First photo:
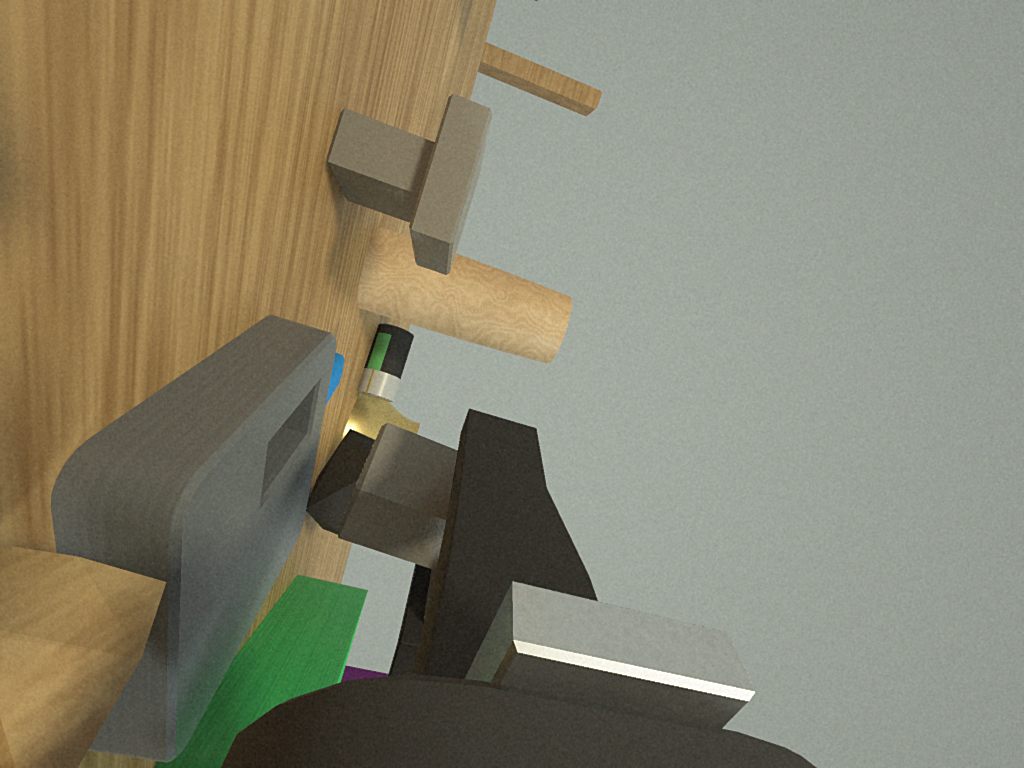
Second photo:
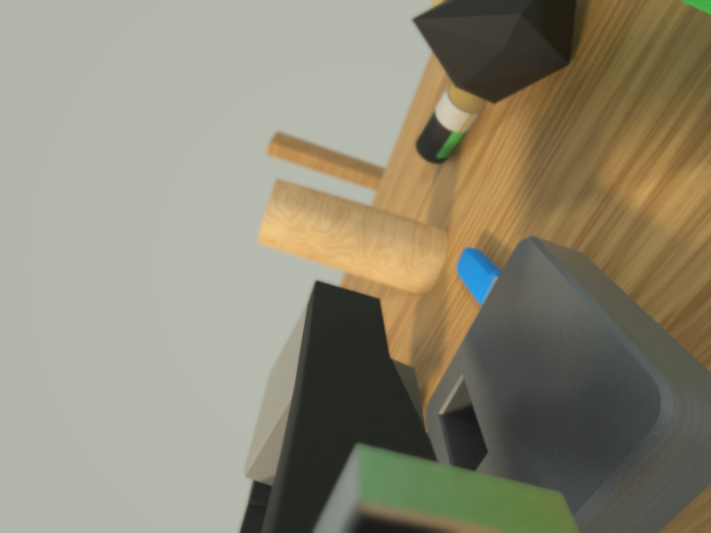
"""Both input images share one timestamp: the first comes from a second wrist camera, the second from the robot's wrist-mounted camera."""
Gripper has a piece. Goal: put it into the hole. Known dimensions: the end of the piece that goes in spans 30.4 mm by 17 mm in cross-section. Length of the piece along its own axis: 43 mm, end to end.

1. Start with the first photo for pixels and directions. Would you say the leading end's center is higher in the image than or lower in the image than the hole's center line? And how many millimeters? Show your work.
Leading end at (360, 474), hole at (292, 438)
Gap along the axis ≈ 19.9 mm
Pushed straight in, it lands at (285, 454)
Its miss has a component of 17.7 px toward the bottom of the picture
Scale that way ≈ 3.88 px/mm
Offset = 17.7 / 3.88 = 4.6 mm
So: Lower, 4.6 mm

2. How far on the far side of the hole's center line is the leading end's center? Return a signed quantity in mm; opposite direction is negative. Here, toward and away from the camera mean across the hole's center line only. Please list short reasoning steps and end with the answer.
The first photo: leading end at (360, 474), hole at (292, 438)
The second photo: leading end at (409, 419), hole at (460, 430)
Let g be the gap along the axis, d the offset away from the first photo's camera, and s the offset downward in the first photo
s ≈ 4.6 mm
In the first photo it looks 19.0 mm out along the axis: 0.97 g + 0.23 d = 19.0
In the second photo it looks 0.6 mm across the axis (down is positive): -0.99 d - 0.14 s = 0.6
Solving: g = 19.9 mm, d = -1.3 mm
So: -1.3

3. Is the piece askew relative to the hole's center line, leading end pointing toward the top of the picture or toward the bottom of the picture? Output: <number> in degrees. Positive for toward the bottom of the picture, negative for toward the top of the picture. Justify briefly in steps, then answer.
Leading end at (360, 474)
20 mm back along its center line: (429, 499)
If it were straight, that would be at (432, 492)
The difference has a component of 7.2 px toward the bottom of the picture
At about 3.71 px/mm, that's 7.2 / 3.71 = 1.9 mm
Its tail end leans asin(1.9 / 20) = 5° that way, so its leading end points toward the top of the picture
So: -5

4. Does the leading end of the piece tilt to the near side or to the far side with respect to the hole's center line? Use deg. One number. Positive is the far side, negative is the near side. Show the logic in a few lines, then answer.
If it were straight, the piece would be seen about 85° from end-on
It's seen about 91° from end-on
Its tail end leans 91 - 85 = 6° to the far side, so its leading end points to the near side
So: -6
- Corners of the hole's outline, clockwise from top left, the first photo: (319, 381), (310, 434), (261, 504), (269, 443)
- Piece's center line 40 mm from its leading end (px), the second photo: (293, 374)
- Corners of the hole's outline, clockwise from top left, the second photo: (461, 376), (485, 451), (458, 491), (439, 413)
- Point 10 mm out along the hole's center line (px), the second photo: (432, 423)
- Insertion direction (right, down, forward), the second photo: [0.95, 0.29, 0.16]
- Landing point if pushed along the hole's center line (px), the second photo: (466, 433)

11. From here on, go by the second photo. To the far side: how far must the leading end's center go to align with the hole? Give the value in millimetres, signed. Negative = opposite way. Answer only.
4.7

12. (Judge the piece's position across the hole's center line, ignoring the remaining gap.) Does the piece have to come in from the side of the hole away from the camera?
No
